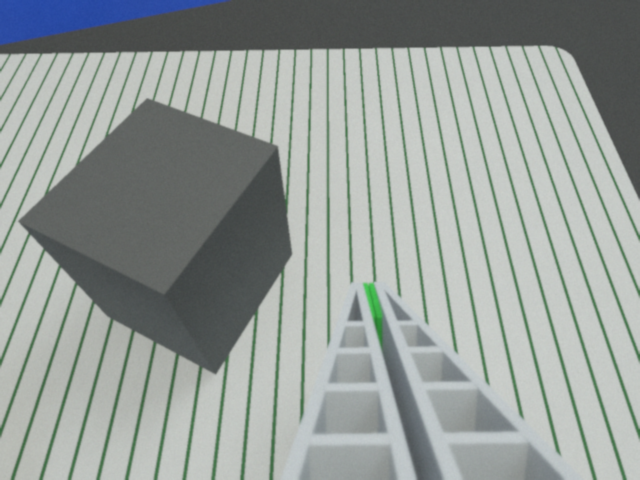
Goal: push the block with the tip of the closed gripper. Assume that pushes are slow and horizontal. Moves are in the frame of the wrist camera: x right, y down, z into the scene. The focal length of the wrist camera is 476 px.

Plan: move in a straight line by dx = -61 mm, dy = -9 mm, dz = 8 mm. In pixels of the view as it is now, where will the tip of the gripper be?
(138, 270)

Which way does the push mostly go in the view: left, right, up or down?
left

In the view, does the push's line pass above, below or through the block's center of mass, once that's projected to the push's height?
Below it

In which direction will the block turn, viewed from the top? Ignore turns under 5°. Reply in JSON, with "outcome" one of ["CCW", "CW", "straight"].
{"outcome": "CW"}

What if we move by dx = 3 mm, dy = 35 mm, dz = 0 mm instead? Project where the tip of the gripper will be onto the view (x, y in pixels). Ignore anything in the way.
(378, 448)

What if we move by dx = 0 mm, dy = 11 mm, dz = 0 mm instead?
(367, 351)

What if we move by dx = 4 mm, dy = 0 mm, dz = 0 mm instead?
(382, 309)

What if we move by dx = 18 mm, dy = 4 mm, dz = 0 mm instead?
(440, 326)
